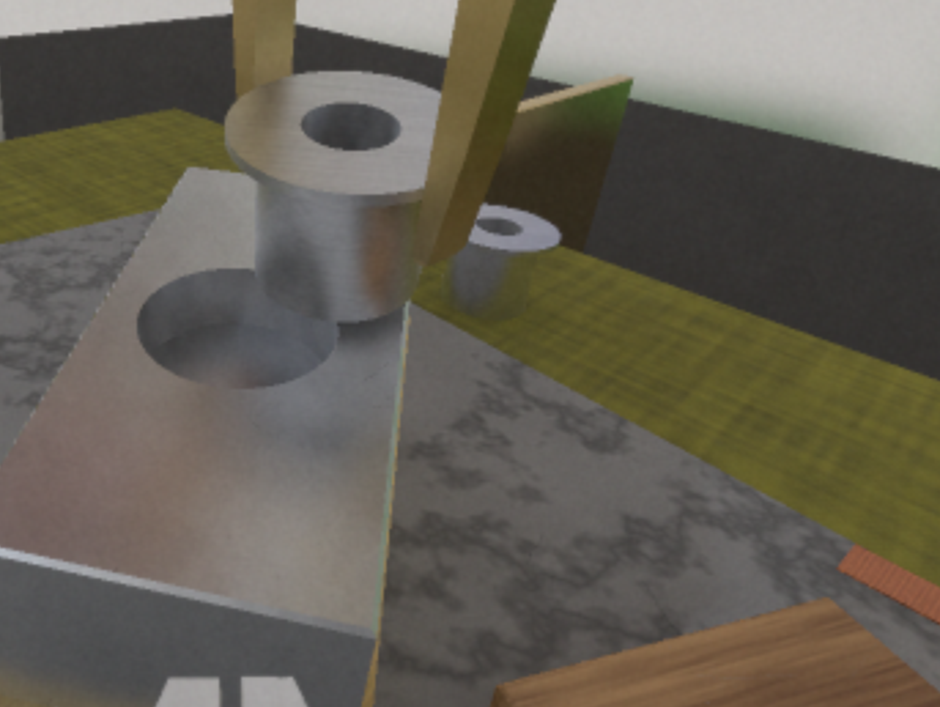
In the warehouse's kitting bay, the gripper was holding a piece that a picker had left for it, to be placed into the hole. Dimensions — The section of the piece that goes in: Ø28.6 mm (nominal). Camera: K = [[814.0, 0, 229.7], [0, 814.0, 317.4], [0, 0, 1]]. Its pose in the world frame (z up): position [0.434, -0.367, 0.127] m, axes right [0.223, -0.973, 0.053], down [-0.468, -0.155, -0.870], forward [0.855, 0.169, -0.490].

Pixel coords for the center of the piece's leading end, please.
[336, 267]
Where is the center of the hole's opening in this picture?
[237, 322]
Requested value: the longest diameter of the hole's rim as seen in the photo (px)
201
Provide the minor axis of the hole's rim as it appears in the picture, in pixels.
120
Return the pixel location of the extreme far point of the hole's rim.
[246, 268]
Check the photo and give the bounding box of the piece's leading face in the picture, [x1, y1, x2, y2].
[254, 221, 418, 321]
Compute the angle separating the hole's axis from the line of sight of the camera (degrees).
54
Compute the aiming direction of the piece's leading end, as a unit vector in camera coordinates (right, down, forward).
[0.00, 0.75, 0.66]
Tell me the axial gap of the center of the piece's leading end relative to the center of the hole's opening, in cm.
0.36
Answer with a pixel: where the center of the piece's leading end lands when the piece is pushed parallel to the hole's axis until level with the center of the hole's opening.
[334, 284]
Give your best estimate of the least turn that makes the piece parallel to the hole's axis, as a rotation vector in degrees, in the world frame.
[1, 5, 0]
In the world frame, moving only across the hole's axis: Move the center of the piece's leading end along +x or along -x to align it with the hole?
-x
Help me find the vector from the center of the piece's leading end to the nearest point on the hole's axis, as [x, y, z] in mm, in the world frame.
[-15.3, 14.0, -1.9]
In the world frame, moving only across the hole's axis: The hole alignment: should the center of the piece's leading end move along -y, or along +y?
+y
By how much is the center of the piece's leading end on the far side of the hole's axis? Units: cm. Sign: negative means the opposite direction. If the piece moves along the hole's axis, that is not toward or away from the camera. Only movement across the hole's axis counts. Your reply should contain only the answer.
1.36
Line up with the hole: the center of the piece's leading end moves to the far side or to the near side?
near side
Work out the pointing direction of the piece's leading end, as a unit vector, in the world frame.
[0.21, -0.01, -0.98]
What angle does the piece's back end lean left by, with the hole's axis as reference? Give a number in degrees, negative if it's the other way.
1
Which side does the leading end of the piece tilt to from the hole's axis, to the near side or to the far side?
far side
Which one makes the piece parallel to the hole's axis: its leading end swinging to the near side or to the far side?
near side
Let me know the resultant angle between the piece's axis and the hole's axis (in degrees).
5
